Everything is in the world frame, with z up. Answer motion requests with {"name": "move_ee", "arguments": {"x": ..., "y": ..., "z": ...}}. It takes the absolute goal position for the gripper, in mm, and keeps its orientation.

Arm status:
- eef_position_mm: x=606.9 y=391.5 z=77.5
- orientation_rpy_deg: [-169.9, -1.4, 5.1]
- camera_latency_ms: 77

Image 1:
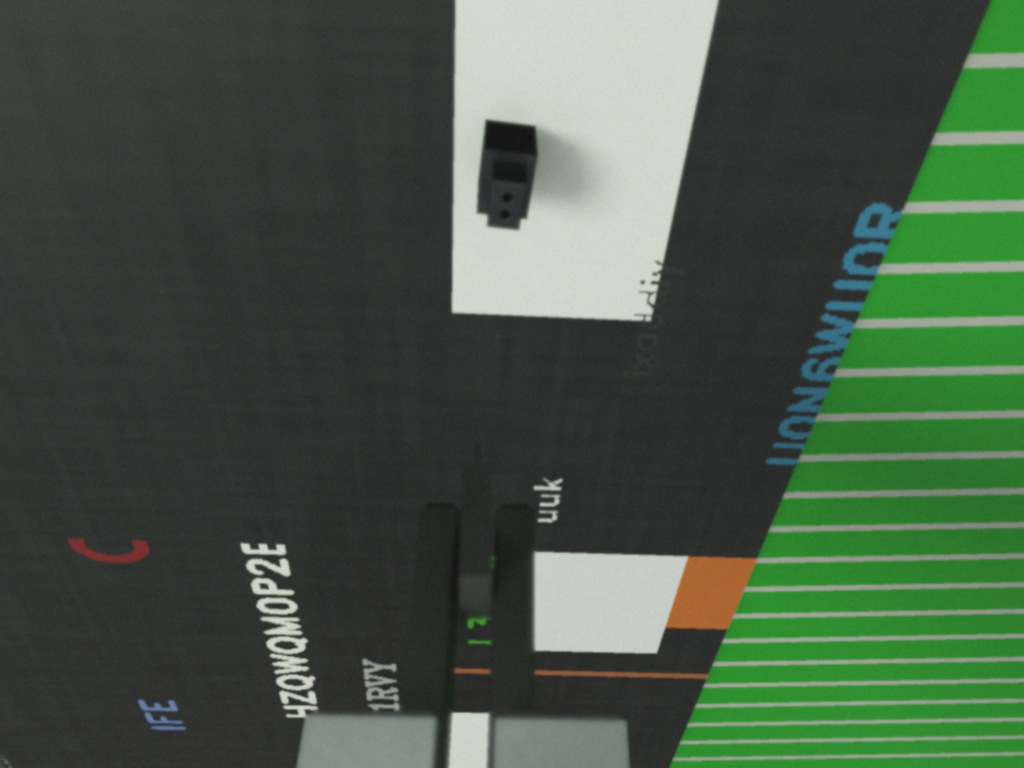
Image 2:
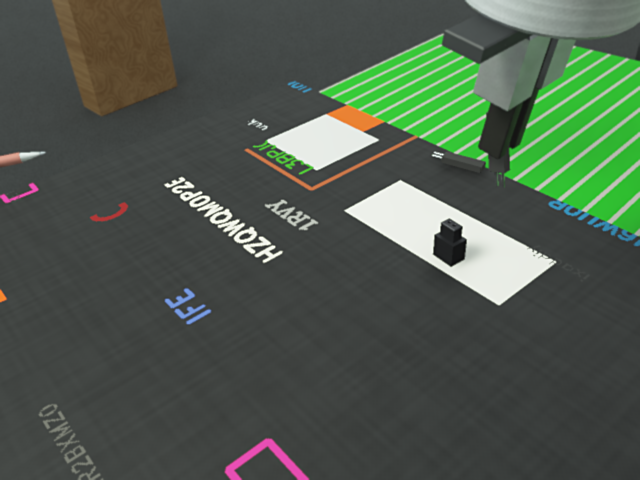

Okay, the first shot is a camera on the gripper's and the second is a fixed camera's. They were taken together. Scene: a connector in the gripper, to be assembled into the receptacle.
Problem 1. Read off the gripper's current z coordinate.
77.5 mm

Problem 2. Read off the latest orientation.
[-169.9, -1.4, 5.1]

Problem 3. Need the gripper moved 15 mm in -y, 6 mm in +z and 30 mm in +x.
{"name": "move_ee", "arguments": {"x": 636.9, "y": 376.5, "z": 83.5}}
